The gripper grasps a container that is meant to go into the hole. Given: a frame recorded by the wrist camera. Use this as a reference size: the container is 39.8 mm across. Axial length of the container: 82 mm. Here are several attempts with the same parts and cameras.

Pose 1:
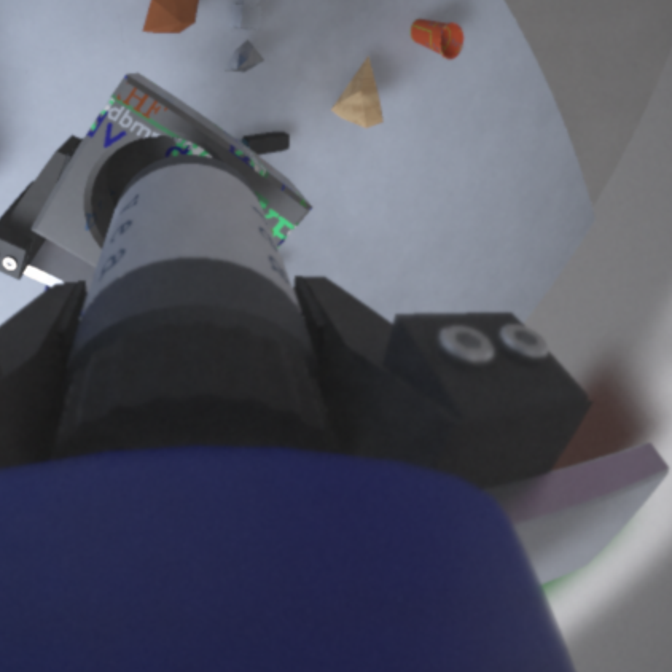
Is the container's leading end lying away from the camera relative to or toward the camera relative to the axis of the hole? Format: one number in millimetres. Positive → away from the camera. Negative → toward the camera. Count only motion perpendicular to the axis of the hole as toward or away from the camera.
-1.3
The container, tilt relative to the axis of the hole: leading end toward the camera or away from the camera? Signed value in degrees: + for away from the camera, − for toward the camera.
-4.9

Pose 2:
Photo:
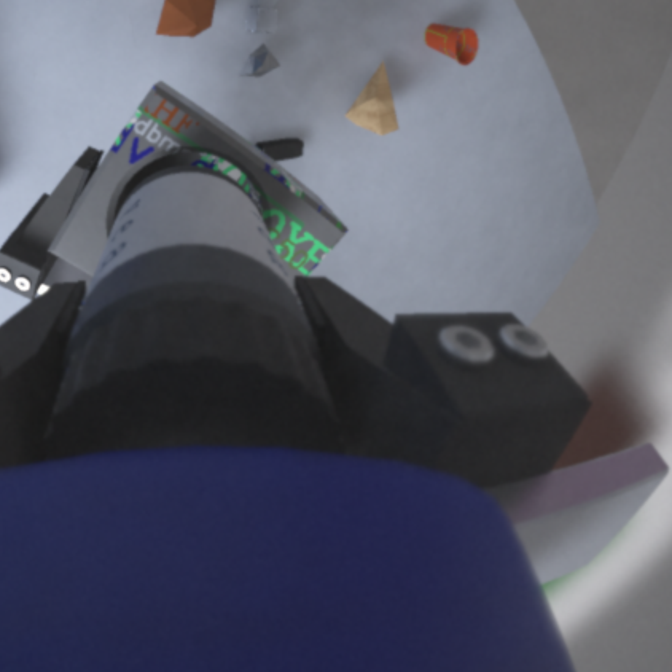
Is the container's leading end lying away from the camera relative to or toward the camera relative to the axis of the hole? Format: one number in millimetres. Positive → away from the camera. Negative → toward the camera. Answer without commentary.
0.0
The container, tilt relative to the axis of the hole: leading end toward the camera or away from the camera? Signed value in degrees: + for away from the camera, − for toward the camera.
0.0

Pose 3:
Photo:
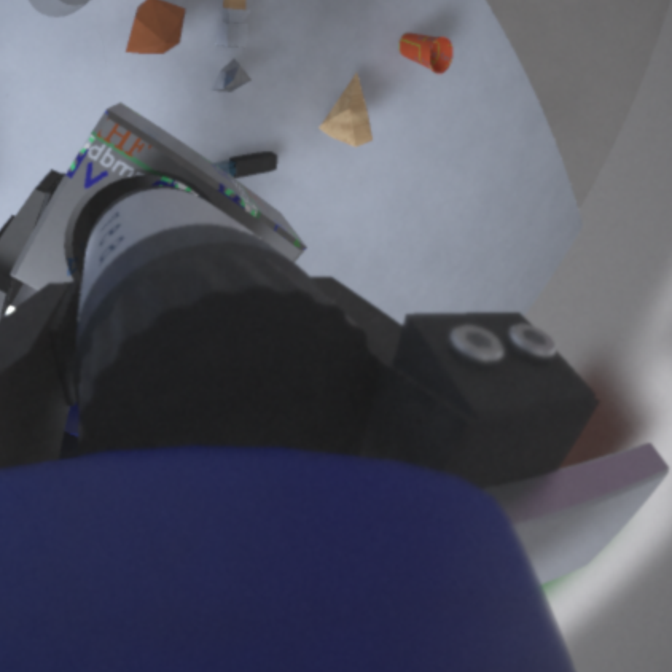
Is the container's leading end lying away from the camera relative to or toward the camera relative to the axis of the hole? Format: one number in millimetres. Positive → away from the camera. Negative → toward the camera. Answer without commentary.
-0.5
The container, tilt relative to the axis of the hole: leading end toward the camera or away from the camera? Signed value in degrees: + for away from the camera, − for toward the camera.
7.7

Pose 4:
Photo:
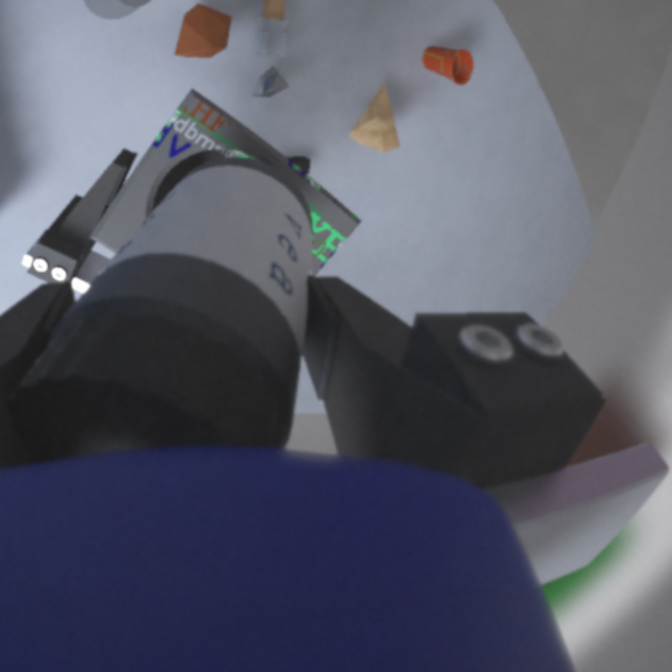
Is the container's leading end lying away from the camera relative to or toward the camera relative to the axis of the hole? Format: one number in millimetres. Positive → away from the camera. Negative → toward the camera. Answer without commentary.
-2.0
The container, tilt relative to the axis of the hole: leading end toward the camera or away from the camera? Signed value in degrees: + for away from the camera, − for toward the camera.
-2.4

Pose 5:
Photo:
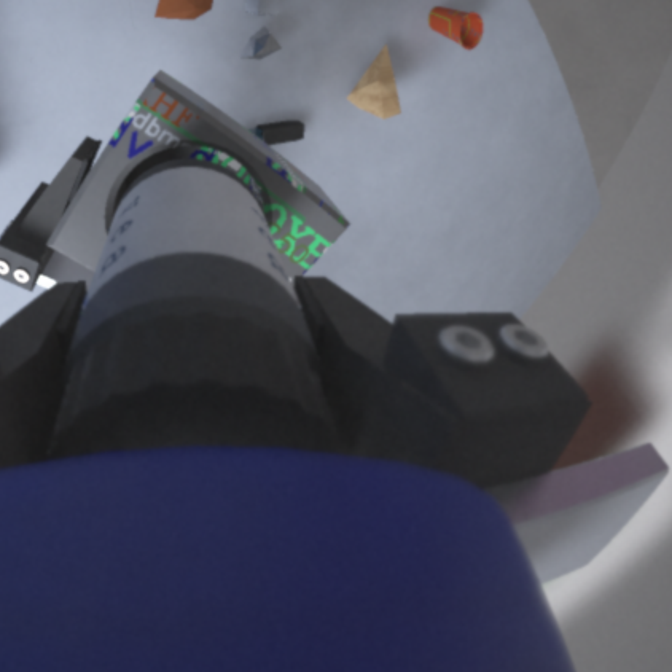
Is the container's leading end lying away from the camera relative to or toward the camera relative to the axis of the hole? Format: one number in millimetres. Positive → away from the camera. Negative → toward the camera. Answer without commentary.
-0.3
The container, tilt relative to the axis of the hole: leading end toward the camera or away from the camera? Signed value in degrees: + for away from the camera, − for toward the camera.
0.0

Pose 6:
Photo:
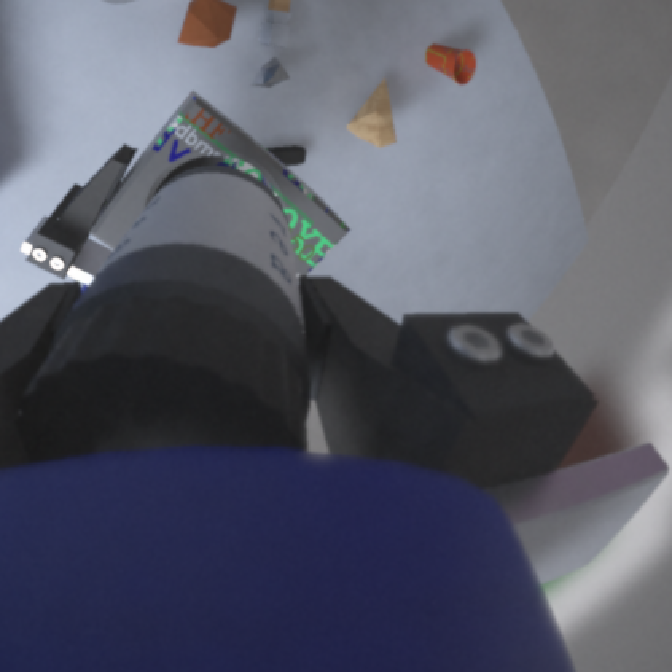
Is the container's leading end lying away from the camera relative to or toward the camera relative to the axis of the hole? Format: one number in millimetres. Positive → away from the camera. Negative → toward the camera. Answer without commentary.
-5.0

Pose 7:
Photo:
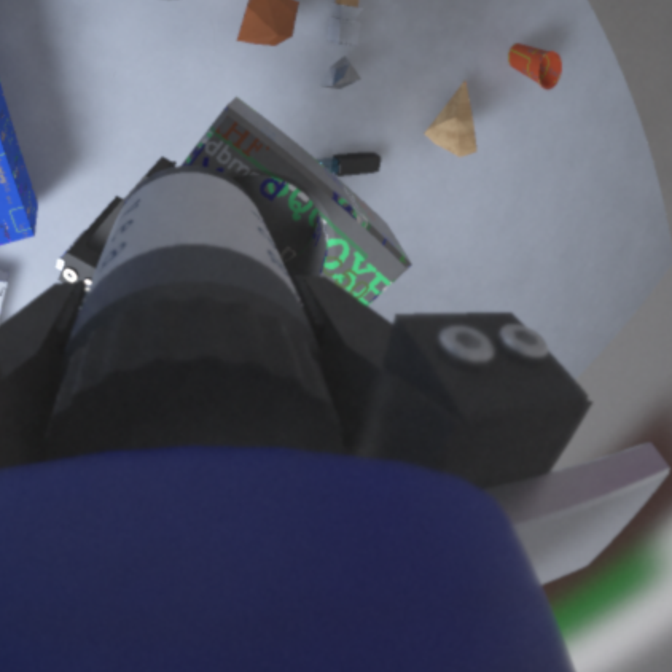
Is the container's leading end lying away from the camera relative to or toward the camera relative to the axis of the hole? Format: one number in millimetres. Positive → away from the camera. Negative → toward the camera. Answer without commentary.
-1.8
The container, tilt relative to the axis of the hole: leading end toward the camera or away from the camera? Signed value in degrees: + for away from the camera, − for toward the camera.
2.9

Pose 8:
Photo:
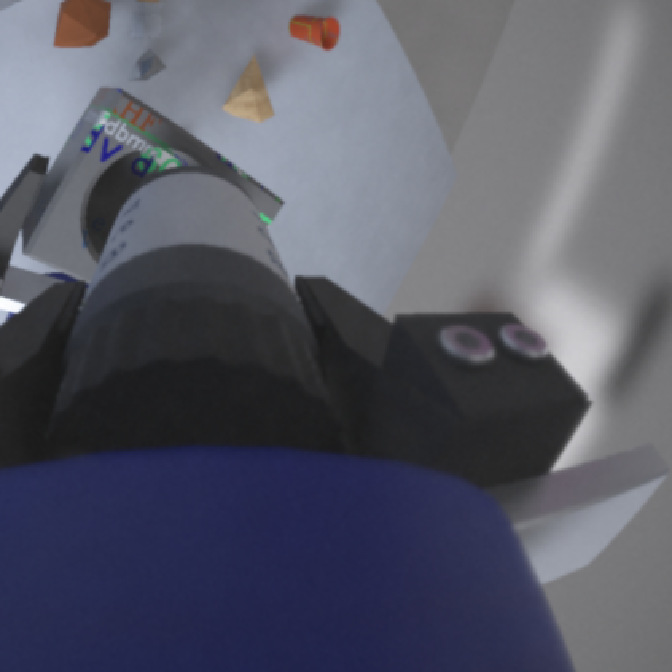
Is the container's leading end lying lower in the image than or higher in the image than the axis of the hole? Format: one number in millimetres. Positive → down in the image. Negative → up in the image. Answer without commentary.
-0.9
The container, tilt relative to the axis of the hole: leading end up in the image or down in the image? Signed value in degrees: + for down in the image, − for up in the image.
-0.7
